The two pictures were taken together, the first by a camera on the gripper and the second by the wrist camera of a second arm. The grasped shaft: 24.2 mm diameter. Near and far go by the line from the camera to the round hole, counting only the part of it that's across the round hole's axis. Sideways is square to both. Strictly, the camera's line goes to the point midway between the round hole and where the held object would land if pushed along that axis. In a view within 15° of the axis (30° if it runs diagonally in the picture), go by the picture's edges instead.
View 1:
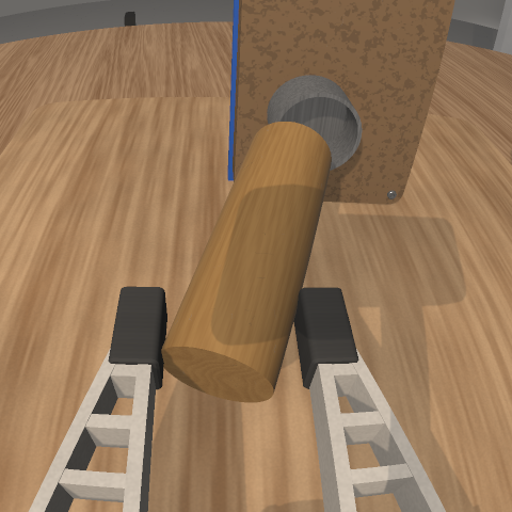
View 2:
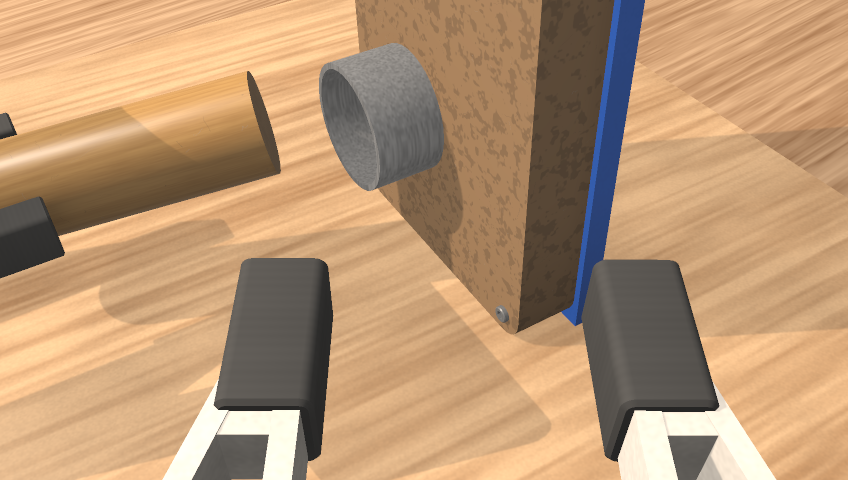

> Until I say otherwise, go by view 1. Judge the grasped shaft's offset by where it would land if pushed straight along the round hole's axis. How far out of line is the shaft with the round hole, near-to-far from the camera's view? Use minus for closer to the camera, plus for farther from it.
-5 mm
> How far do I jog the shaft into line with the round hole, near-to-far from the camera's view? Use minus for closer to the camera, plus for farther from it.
+5 mm
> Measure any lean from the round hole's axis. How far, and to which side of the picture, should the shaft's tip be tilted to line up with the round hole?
21° to the left
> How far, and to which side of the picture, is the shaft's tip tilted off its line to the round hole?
21° to the right
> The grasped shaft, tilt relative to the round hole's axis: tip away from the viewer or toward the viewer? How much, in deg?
1° toward
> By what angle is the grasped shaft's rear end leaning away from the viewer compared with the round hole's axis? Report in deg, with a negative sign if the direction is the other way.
1
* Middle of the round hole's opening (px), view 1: (317, 134)
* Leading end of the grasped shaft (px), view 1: (290, 155)
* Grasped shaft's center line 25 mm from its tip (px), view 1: (271, 214)
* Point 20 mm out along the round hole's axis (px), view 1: (331, 167)
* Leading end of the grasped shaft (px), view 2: (264, 122)
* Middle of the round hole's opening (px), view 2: (348, 128)
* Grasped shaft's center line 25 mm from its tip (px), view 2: (158, 152)
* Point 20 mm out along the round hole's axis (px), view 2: (266, 156)
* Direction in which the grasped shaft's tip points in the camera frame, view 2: [0.96, -0.27, 0.03]
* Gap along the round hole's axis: 16 mm
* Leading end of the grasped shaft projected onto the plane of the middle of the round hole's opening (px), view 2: (325, 102)
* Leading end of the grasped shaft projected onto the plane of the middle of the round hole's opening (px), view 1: (283, 131)
